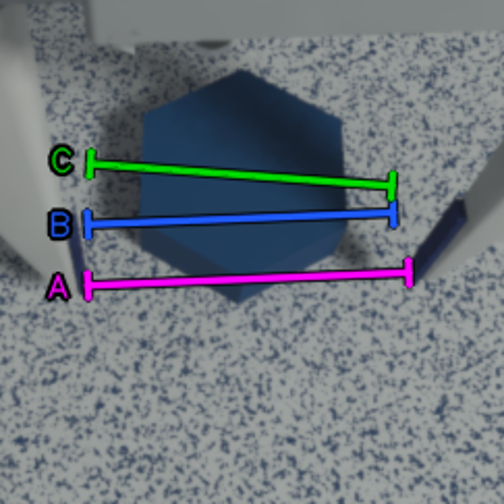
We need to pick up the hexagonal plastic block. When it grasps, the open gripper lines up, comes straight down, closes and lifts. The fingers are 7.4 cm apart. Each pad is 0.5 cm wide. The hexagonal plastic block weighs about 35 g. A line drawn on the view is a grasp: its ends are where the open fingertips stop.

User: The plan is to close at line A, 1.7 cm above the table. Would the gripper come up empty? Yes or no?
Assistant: Yes
